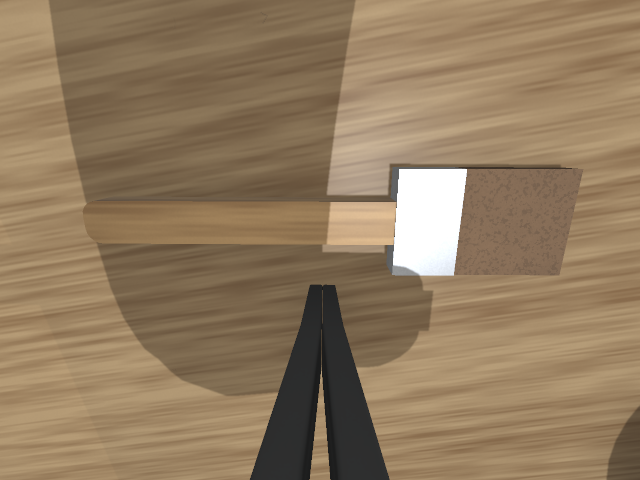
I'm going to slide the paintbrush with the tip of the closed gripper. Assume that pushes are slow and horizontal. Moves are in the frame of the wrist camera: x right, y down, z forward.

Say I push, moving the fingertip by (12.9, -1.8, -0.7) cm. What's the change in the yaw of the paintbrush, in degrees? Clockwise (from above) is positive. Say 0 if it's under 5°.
0
